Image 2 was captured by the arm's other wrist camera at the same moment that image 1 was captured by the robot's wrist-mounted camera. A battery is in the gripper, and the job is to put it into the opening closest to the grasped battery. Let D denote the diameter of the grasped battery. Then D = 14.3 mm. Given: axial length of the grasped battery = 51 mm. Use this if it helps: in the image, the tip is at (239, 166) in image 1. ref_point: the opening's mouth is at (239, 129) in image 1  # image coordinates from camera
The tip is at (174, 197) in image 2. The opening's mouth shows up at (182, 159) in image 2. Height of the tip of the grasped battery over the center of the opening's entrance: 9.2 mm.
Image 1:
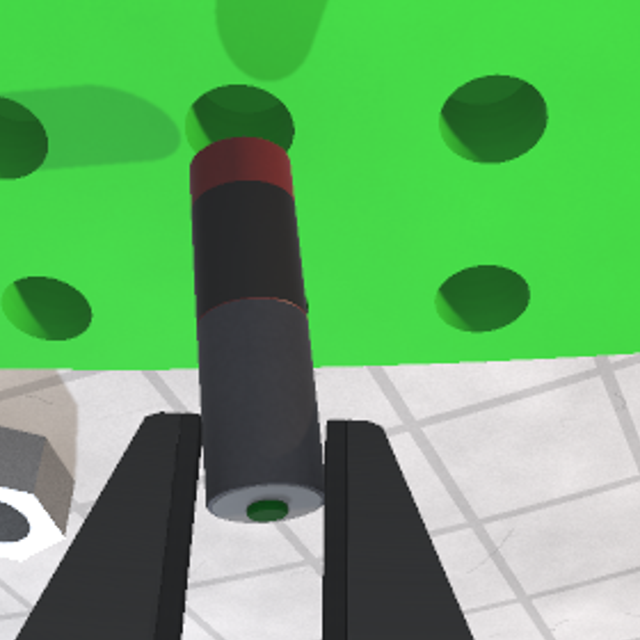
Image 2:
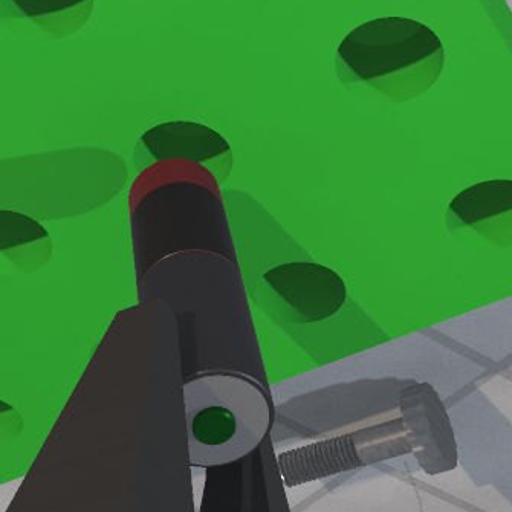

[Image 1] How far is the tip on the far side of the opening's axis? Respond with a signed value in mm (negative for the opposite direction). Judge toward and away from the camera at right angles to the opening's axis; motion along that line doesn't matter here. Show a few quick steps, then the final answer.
Image 1: tip at (239, 166), opening at (239, 129)
Image 2: tip at (174, 197), opening at (182, 159)
Let g be the gap along the axis, d the offset away from image 1's camera, and s the offset to the right in image 1
s ≈ 0.6 mm
In image 1 it looks 5.1 mm out along the axis: 0.6 g + 0.8 d = 5.1
In image 2 it looks 6.0 mm out along the axis: 0.67 g - 0.35 d - 0.66 s = 6.0
Solving: g = 9.3 mm, d = -0.6 mm
So: -0.6
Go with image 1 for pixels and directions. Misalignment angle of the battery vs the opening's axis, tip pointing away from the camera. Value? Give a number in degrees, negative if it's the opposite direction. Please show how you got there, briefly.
Tip at (239, 166)
50 mm back along its center line: (267, 505)
If it were straight, that would be at (210, 455)
The difference has a component of 58.0 px away from the camera
At about 5.01 px/mm, that's 58.0 / 5.01 = 11.6 mm
Its tail end leans asin(11.6 / 50) = 13° that way, so its tip points towards the camera
So: -13
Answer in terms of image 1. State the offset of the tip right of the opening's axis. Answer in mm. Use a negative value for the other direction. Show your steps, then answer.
Tip at (239, 166), opening at (239, 129)
Gap along the axis ≈ 9.2 mm
Pushed straight in, it lands at (243, 126)
Its miss has a component of 4.2 px right
Scale that way ≈ 6.79 px/mm
Offset = 4.2 / 6.79 = 0.6 mm
So: +0.6
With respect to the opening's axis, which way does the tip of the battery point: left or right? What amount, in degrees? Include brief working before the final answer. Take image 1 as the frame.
Tip at (239, 166)
50 mm back along its center line: (267, 505)
If it were straight, that would be at (210, 455)
The difference has a component of 63.6 px right
At about 8.88 px/mm, that's 63.6 / 8.88 = 7.2 mm
Its tail end leans asin(7.2 / 50) = 8° that way, so its tip points left
So: 8 degrees left
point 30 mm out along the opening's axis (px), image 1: (224, 272)
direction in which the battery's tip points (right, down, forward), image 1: [-0.08, -0.78, 0.62]
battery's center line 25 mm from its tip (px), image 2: (190, 292)
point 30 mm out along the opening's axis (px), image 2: (170, 302)
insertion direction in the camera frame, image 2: [0.04, -0.61, 0.79]
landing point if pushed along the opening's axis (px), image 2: (177, 157)
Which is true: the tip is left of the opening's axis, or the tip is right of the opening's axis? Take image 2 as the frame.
left
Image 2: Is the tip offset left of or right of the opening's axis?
left
